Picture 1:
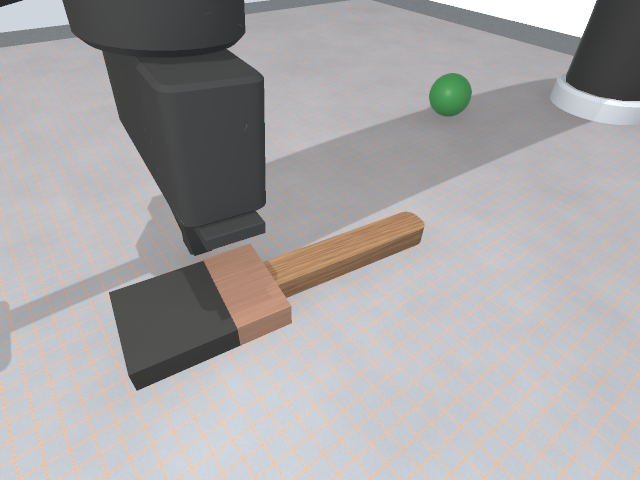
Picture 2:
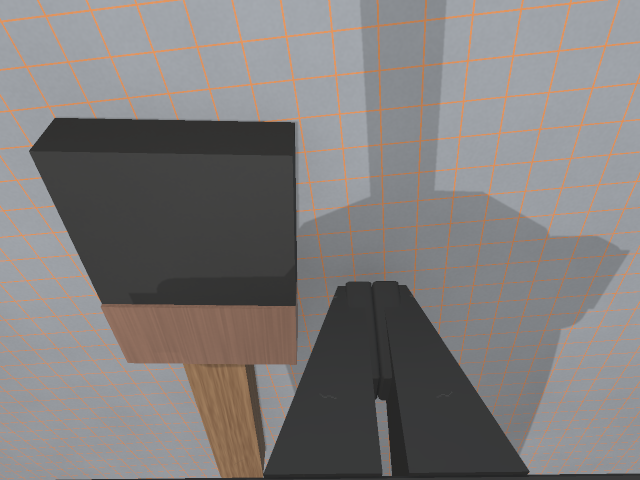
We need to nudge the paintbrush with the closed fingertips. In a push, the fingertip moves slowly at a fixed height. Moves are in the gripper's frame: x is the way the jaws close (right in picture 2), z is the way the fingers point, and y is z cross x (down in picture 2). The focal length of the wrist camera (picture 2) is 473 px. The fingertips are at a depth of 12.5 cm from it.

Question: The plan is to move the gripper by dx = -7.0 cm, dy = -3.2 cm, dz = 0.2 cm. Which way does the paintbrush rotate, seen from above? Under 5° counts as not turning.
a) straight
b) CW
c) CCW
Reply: c

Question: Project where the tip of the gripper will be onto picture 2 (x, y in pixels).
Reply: (59, 205)

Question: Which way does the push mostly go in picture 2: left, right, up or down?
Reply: left
